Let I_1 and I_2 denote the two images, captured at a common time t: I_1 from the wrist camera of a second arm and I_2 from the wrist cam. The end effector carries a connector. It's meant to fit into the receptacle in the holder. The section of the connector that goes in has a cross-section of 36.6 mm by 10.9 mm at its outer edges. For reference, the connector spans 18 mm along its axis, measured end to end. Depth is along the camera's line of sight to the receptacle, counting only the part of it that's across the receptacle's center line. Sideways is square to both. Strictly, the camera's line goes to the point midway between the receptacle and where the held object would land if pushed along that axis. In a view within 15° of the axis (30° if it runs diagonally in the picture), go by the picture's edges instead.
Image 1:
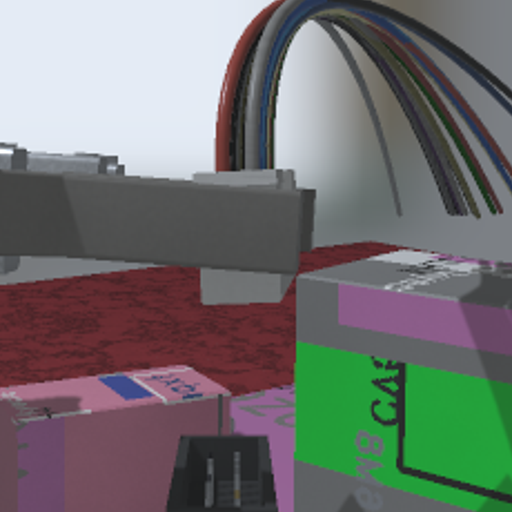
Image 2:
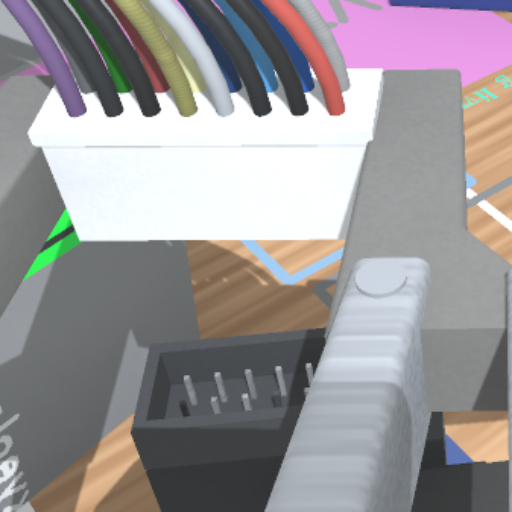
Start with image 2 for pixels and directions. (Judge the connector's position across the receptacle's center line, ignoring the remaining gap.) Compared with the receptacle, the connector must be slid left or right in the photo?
Right

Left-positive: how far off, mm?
1.7 mm

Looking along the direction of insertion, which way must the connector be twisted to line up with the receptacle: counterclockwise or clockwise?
counterclockwise

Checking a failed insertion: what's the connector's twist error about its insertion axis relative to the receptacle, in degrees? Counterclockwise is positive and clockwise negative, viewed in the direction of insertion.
-7°

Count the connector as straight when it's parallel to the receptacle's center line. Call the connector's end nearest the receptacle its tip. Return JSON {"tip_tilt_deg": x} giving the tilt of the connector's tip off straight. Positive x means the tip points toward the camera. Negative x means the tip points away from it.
{"tip_tilt_deg": -3}

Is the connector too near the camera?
No
